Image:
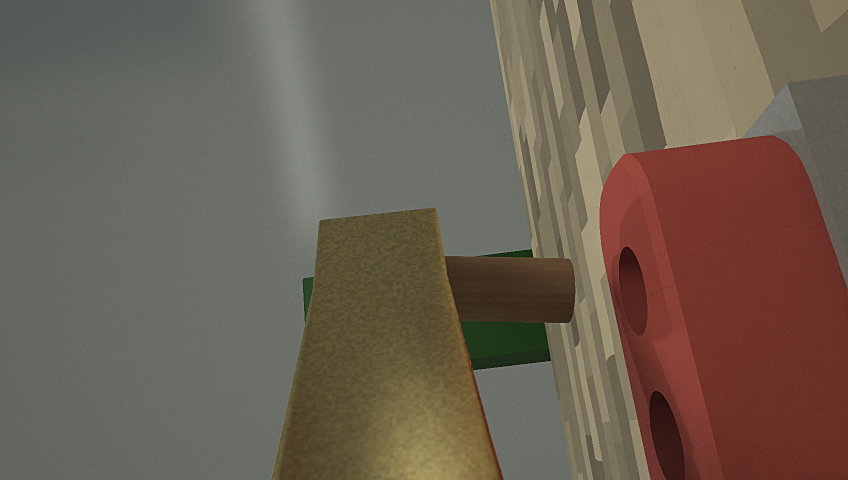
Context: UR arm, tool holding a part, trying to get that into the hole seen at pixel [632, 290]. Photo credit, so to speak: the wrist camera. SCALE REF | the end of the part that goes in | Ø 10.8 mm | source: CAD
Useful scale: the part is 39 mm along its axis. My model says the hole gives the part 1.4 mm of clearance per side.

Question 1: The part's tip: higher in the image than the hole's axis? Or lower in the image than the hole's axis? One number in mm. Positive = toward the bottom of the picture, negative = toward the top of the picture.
-1.3

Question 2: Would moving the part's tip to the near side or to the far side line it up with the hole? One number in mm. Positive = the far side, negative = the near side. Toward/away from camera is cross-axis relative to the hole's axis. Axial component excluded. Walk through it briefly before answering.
Tip at (567, 290), hole at (632, 290)
Gap along the axis ≈ 8.1 mm
Pushed straight in, it lands at (616, 284)
Its miss has a component of 14.6 px to the far side
Scale that way ≈ 1.68 px/mm
Offset = 14.6 / 1.68 = 8.7 mm
=> -8.7

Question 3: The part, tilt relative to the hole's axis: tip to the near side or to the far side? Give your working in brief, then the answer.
If it were straight, the part would be seen about 80° from end-on
It's seen about 77° from end-on
Its rear end leans 80 - 77 = 3° to the near side, so its tip points to the far side
=> far side

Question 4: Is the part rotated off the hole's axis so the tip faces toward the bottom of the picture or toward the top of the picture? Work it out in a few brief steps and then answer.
Tip at (567, 290)
10 mm back along its center line: (507, 289)
If it were straight, that would be at (507, 298)
The difference has a component of 8.6 px toward the top of the picture
At about 6.02 px/mm, that's 8.6 / 6.02 = 1.4 mm
Its rear end leans asin(1.4 / 10) = 8° that way, so its tip points toward the bottom of the picture
=> down

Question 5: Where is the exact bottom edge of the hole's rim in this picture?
(639, 335)

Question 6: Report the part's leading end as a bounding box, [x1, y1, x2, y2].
[560, 258, 575, 323]

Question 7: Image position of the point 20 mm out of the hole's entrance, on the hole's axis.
(500, 307)
